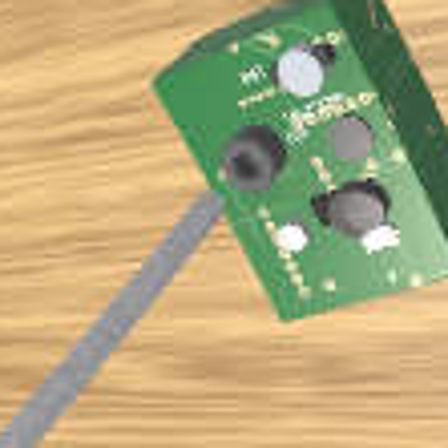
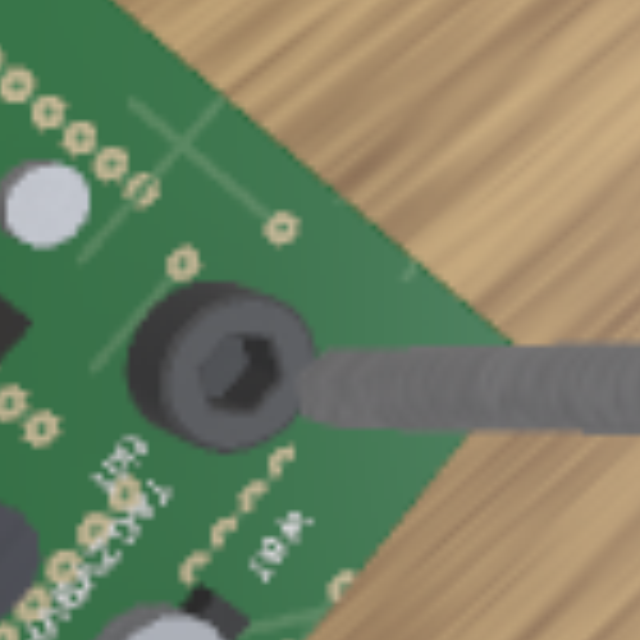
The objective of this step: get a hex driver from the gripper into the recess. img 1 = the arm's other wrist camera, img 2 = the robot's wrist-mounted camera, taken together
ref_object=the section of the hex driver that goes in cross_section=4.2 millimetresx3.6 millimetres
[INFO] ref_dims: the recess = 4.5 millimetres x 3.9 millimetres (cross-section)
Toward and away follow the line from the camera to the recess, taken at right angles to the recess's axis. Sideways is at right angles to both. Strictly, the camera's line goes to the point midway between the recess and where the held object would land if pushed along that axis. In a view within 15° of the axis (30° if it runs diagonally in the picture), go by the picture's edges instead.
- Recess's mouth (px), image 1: (246, 167)
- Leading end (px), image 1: (213, 202)
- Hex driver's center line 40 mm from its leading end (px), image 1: (69, 379)
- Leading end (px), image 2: (330, 388)
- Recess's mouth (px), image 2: (241, 374)
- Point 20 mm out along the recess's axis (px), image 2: (380, 433)
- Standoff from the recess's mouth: 11 mm
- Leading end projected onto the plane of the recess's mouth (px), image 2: (255, 357)
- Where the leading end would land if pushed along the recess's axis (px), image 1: (240, 169)

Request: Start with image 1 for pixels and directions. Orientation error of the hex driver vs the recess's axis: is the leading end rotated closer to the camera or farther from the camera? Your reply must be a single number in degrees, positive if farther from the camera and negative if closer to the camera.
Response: -8.7

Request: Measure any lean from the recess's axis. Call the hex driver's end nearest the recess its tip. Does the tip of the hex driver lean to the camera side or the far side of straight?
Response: It leans to the camera side, by 8.7°.

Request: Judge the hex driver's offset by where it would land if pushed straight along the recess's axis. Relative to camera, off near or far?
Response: Far

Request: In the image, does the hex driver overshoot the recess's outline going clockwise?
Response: Yes.

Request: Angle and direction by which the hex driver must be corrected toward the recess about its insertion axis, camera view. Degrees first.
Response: 9.8° counterclockwise
